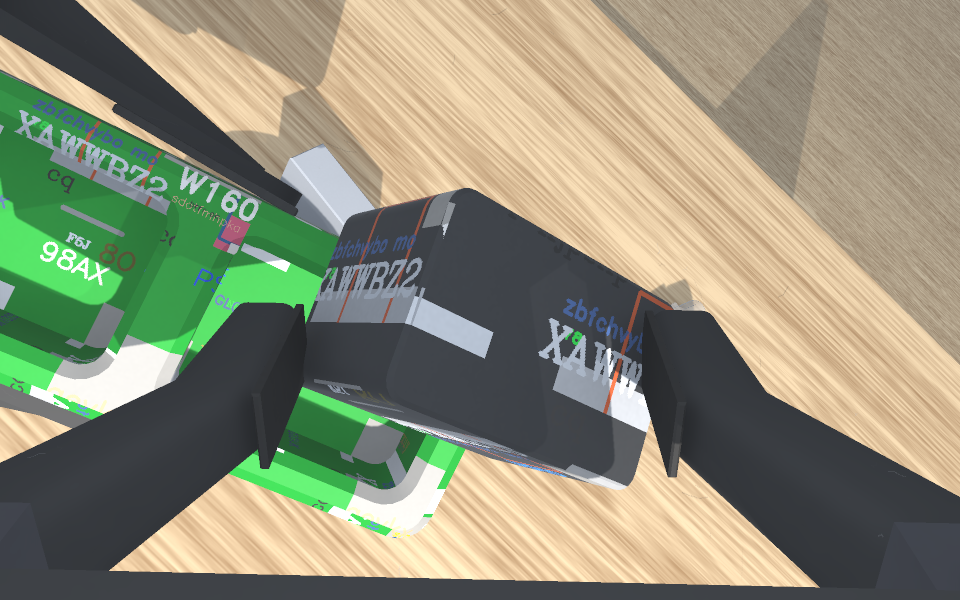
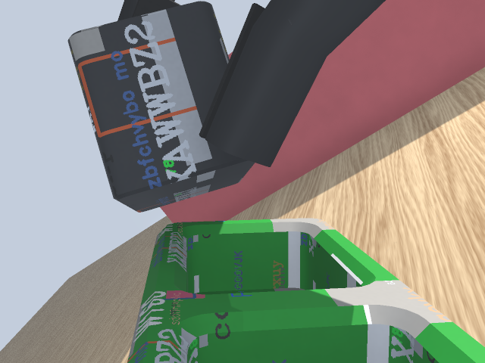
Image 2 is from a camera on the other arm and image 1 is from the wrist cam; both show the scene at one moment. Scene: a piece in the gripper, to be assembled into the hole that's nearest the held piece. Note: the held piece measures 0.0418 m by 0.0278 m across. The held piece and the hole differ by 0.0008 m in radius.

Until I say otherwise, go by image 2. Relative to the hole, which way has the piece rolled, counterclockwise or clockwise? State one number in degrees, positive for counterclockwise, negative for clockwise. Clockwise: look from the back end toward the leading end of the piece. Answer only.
2

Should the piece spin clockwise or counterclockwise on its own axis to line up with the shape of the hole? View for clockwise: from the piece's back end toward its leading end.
clockwise

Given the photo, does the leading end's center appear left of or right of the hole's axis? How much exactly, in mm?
left, 14.6 mm

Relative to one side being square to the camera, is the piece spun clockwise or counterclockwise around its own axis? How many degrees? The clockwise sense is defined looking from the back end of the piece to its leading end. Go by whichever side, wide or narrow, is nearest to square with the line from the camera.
counterclockwise, 2°

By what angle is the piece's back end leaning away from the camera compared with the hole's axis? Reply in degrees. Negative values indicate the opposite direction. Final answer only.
14

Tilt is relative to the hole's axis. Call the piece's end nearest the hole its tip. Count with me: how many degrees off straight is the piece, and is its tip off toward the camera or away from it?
14 degrees, toward the camera.

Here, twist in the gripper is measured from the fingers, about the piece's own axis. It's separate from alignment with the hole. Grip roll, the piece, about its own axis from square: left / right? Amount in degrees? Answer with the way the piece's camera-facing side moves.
left, 21°

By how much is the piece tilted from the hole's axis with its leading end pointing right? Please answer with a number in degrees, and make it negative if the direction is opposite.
16

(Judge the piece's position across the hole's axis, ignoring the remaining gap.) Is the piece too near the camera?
No

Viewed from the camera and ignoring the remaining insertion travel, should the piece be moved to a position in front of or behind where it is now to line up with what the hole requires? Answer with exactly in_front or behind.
in_front
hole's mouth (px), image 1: x=321, y=375
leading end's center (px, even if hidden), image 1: x=429, y=341
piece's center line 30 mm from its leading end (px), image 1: x=545, y=347
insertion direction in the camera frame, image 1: [-0.24, -0.12, 0.96]
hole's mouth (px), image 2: x=260, y=249
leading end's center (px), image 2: x=189, y=189
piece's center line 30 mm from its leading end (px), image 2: x=150, y=62
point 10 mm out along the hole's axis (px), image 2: x=259, y=200
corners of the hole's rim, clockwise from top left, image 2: x=186, y=227, x=306, y=223, x=370, y=282, x=186, y=290
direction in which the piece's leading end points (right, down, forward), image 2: [0.30, 0.95, -0.09]
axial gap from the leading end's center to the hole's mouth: 10.7 mm
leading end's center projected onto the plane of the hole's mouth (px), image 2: x=190, y=237
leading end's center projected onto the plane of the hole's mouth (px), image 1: x=418, y=331

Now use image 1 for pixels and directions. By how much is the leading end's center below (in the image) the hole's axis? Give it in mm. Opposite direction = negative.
-6.9
